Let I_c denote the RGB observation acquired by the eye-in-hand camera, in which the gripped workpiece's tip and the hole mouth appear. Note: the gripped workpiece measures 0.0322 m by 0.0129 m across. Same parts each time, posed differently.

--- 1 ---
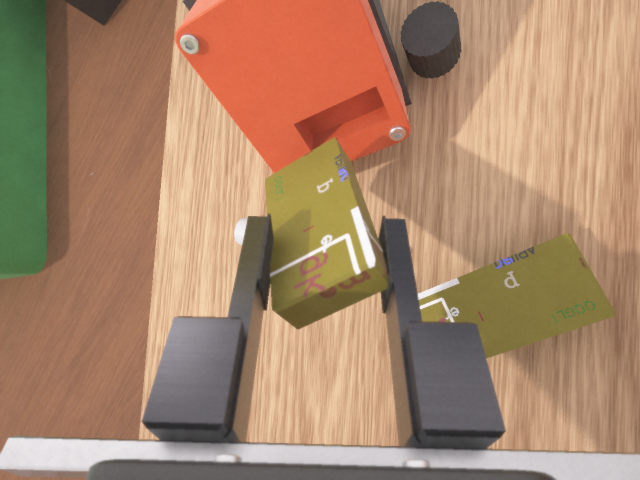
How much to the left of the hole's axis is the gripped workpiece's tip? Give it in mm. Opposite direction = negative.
13.1
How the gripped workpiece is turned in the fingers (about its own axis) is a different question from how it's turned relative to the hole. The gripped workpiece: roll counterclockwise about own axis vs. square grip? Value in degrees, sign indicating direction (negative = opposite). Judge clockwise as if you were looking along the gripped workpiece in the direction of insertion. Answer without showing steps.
31
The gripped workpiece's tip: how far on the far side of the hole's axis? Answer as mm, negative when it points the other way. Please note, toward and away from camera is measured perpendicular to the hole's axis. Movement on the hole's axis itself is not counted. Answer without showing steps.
12.6
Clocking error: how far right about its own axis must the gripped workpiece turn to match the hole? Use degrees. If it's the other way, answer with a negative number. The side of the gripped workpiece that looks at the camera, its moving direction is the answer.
3

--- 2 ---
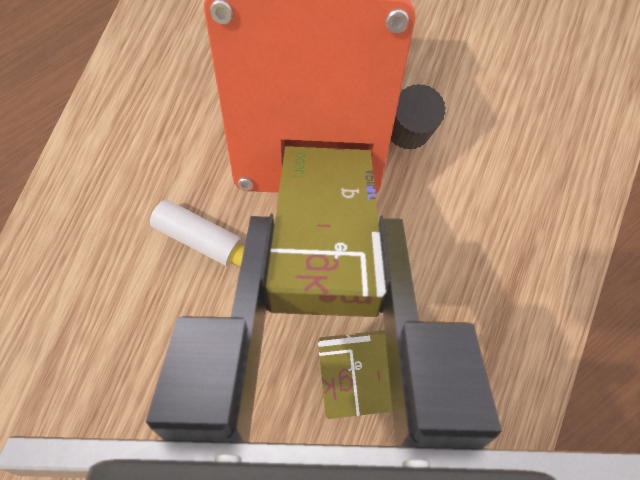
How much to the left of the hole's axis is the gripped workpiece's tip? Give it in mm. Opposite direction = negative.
-0.3
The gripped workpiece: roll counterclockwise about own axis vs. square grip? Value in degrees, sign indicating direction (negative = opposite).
-2
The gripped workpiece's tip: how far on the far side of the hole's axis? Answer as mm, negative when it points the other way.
0.8
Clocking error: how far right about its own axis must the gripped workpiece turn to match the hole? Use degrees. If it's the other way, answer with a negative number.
0

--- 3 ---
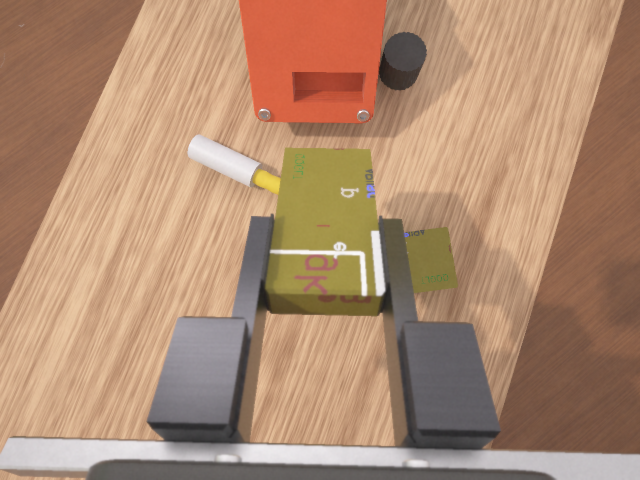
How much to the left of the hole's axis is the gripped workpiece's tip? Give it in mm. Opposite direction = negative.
0.0
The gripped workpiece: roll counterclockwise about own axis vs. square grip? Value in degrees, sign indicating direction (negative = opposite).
0
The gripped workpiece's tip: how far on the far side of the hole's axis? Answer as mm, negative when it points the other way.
0.0
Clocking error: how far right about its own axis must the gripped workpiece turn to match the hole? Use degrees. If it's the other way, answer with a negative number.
0

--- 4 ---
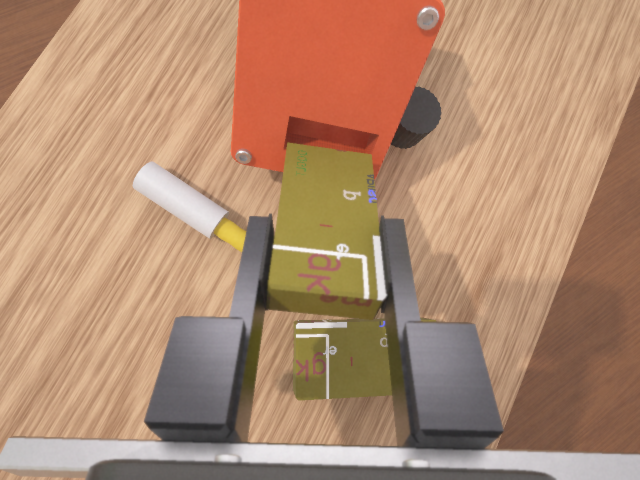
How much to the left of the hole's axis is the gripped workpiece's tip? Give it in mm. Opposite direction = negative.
1.1
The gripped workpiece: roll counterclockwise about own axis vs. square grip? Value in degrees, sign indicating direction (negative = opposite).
-9
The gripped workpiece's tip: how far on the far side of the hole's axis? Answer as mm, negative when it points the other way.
4.0
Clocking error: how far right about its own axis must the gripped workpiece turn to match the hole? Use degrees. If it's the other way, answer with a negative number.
4

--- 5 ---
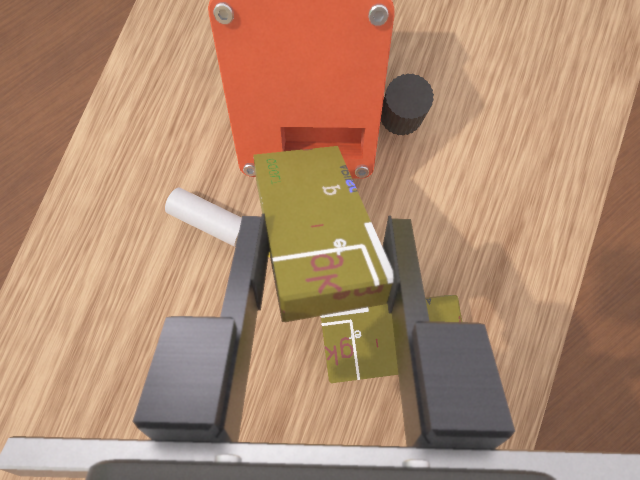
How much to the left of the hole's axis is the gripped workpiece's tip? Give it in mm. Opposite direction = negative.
10.3
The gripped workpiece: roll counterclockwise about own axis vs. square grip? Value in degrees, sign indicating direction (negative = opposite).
-2
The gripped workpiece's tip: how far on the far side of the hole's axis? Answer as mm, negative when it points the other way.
-3.0
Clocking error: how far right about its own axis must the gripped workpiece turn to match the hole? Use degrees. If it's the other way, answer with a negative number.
-2

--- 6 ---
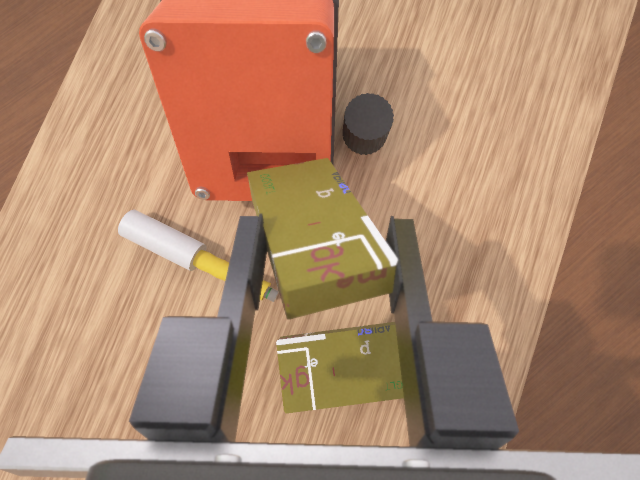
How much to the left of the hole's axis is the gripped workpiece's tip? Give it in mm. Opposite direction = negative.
-6.7
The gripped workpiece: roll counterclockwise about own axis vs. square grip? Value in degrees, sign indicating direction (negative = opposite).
3
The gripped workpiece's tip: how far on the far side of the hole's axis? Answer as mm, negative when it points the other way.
-2.1
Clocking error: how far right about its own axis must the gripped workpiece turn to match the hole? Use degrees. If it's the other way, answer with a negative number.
1
